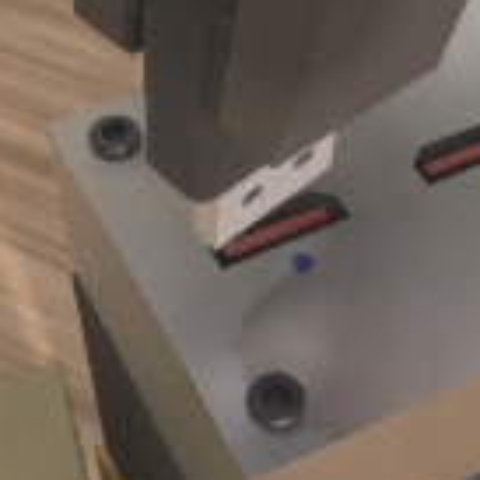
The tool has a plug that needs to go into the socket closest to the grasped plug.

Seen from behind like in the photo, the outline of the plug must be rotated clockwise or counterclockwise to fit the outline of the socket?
clockwise
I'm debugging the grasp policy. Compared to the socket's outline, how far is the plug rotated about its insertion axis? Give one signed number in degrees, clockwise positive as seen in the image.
-16.8°
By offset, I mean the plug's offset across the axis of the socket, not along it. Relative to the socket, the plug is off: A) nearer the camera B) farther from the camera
A
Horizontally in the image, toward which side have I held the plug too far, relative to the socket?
The left.
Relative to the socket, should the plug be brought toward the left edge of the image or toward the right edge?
It should be brought toward the right edge.
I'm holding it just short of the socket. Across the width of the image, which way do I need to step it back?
To the right.
